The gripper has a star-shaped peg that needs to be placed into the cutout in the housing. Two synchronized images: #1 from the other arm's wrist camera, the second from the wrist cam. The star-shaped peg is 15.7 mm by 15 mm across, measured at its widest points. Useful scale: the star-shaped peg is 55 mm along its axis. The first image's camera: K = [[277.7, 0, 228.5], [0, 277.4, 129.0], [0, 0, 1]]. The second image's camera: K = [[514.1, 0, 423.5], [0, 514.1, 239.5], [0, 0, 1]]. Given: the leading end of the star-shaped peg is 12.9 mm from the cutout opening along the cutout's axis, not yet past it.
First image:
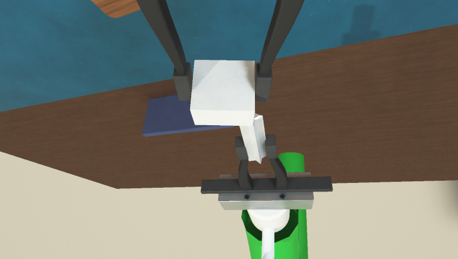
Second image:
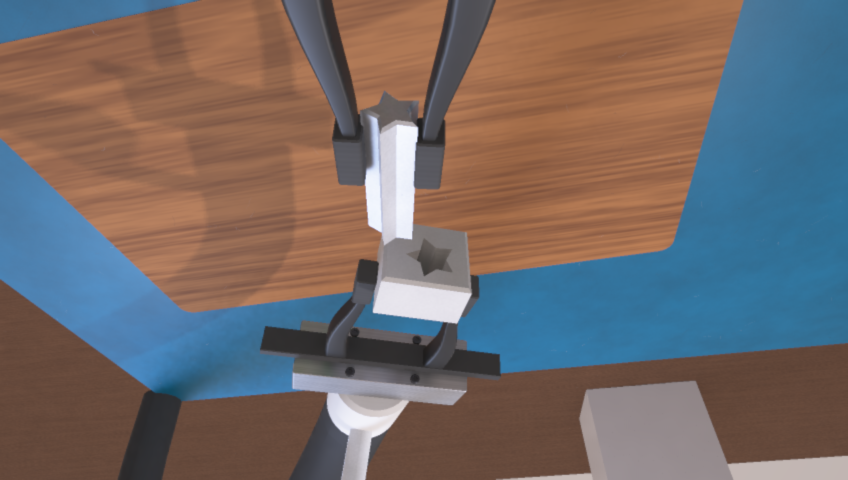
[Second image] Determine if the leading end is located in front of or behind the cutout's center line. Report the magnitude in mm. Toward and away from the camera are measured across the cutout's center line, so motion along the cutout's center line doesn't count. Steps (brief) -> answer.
The second image: leading end at (392, 227), cutout at (431, 257)
The first image: leading end at (249, 116), cutout at (221, 105)
Let g be the gap along the axis, d the offset away from the second image's camera, and s the offset to the right in the second image
s ≈ -16.5 mm
In the second image it looks 5.1 mm out along the axis: 0.68 g + 0.74 d + 0.05 s = 5.1
In the first image it looks 7.9 mm out along the axis: 0.45 g - 0.89 d + 0.09 s = 7.9
Solving: g = 13.0 mm, d = -4.0 mm
So: in front, 4.0 mm

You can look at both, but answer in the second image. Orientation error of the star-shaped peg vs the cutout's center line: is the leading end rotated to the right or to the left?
right

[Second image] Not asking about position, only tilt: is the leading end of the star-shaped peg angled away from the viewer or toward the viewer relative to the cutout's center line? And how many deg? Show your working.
Leading end at (392, 227)
50 mm back along its center line: (392, 123)
If it were straight, that would be at (425, 104)
The difference has a component of 22.8 px toward the viewer
At about 2.1 px/mm, that's 22.8 / 2.1 = 10.9 mm
Its tail end leans asin(10.9 / 50) = 13° that way, so its leading end points away from the viewer
So: away, 13 degrees

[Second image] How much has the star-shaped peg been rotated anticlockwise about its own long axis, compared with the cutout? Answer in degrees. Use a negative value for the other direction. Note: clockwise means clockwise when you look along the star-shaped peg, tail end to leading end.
0

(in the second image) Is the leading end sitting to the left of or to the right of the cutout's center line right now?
left

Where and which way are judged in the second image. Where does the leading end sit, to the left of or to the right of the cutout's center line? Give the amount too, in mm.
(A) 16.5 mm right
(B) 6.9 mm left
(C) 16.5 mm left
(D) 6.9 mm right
C
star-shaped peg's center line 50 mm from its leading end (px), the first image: (256, 153)
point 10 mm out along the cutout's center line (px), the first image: (222, 113)
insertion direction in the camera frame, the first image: [-0.01, -0.37, -0.93]
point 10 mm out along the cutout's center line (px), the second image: (438, 239)
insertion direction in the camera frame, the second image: [-0.22, 0.66, 0.72]
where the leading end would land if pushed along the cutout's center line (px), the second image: (386, 251)
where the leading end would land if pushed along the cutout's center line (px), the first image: (250, 106)
